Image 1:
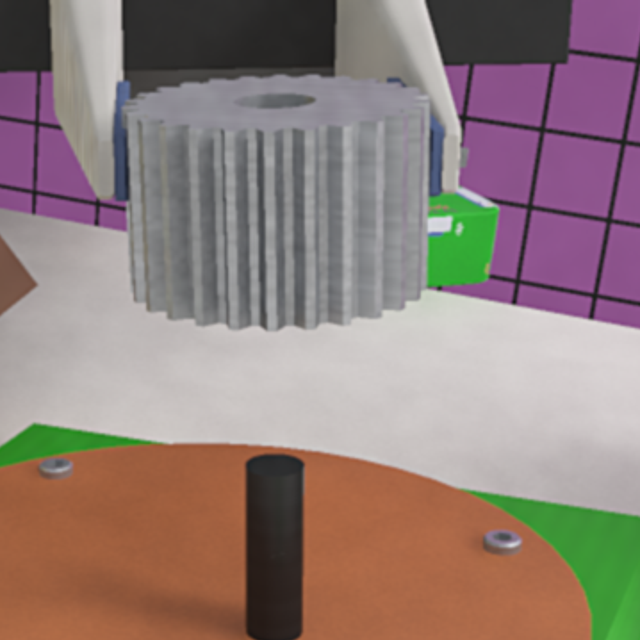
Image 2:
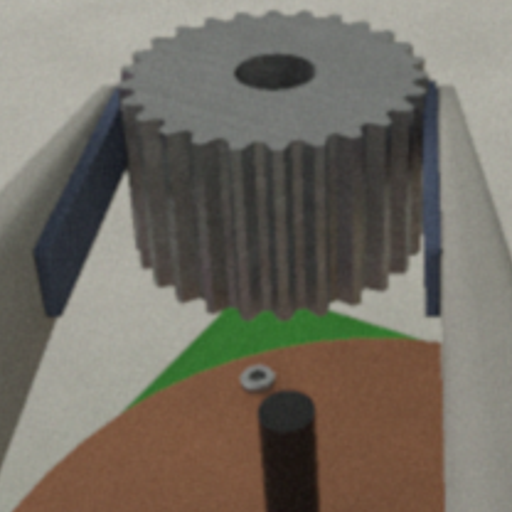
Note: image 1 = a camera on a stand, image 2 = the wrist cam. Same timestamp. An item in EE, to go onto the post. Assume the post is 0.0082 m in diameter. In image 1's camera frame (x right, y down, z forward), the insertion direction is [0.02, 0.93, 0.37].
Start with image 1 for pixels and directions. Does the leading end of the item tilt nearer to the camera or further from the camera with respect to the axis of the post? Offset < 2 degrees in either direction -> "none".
none
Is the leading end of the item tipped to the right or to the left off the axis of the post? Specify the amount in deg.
Right, 1 degree
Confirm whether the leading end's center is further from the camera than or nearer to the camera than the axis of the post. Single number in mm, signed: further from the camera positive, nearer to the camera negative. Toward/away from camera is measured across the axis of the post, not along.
-5
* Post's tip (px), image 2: (286, 410)
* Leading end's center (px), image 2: (281, 229)
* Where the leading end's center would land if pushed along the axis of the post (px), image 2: (290, 385)
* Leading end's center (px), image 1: (277, 285)
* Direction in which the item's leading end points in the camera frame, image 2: [-0.03, 0.88, 0.48]
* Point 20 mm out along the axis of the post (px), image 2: (279, 297)
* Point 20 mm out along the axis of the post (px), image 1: (275, 326)
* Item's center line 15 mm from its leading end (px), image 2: (277, 132)
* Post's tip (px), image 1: (274, 464)
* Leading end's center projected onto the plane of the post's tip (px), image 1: (276, 479)
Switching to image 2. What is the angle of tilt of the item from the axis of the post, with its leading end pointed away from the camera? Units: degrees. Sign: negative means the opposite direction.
0
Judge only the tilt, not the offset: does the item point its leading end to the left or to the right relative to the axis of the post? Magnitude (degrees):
Left, 1 degree
